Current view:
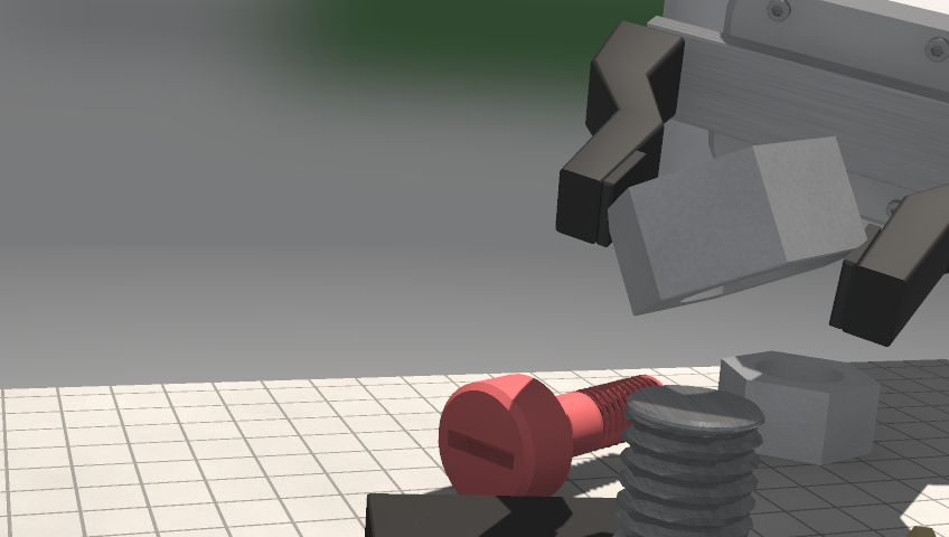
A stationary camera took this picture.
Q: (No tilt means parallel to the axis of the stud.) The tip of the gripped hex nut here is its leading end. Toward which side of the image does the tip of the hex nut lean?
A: Right
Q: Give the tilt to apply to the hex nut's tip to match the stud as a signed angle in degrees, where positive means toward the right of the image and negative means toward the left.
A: -22°
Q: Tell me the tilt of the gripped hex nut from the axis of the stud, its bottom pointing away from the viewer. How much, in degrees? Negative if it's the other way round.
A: -14
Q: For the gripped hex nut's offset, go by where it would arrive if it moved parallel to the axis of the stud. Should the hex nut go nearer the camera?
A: Yes
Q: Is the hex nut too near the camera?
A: No
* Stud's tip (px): [695, 402]
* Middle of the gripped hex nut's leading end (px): [747, 283]
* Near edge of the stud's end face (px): [692, 420]
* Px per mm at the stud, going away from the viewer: 1.6
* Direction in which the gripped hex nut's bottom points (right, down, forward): [0.26, 0.96, -0.13]
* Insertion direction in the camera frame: [-0.07, 0.98, 0.19]
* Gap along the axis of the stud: 18 mm
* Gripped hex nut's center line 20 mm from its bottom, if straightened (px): [759, 172]
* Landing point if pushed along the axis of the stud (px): [737, 379]
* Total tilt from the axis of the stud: 26°
